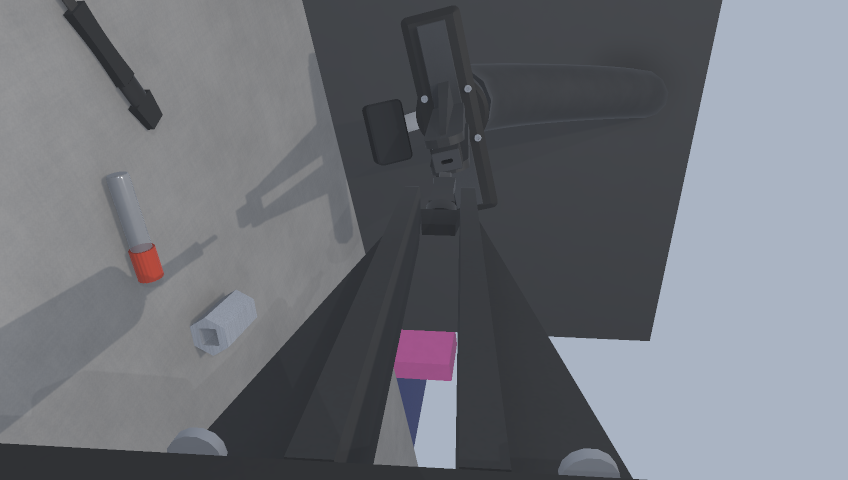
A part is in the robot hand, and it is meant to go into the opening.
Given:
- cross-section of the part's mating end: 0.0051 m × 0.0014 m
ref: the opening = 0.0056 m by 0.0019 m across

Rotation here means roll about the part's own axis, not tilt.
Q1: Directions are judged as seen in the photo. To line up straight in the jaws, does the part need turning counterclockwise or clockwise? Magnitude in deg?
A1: 0.0°
